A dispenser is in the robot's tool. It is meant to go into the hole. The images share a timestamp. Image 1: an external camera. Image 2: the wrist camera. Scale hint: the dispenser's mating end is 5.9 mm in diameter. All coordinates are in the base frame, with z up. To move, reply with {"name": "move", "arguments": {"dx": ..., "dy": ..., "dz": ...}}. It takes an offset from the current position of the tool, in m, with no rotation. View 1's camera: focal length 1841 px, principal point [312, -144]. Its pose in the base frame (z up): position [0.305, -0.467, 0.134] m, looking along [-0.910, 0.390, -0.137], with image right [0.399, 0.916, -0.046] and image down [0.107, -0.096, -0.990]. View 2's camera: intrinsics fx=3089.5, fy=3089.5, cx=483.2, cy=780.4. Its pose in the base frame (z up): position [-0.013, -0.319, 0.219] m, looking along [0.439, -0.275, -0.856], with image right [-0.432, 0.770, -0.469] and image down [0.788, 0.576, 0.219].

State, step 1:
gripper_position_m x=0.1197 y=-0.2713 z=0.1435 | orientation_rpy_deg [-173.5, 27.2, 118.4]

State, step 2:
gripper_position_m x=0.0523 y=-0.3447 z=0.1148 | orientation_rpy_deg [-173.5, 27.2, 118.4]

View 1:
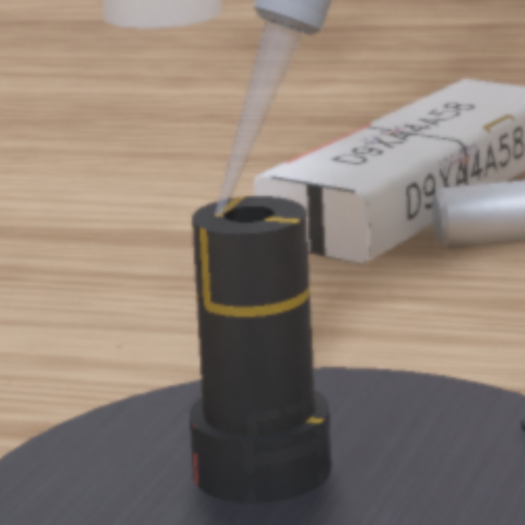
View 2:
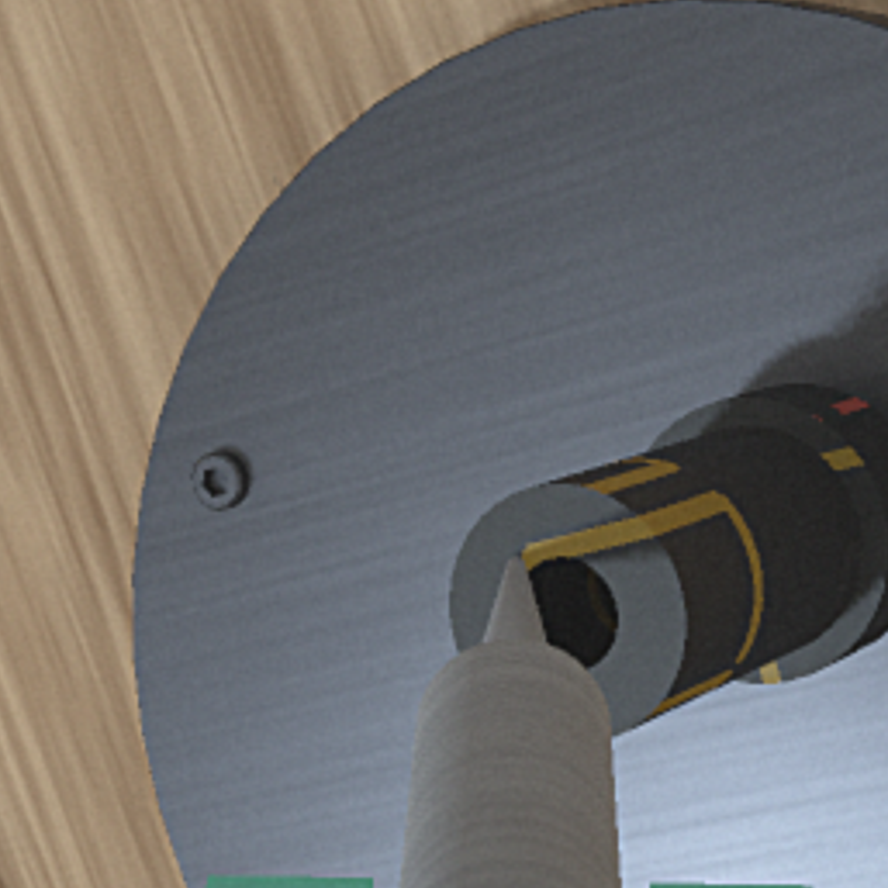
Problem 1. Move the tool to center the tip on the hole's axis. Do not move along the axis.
{"name": "move", "arguments": {"dx": 0.0010, "dy": 0.0043, "dz": 0.0000}}
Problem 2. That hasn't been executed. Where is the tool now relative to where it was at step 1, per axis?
x=-0.0674 y=-0.0734 z=-0.0287
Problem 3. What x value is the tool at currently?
0.0523 m
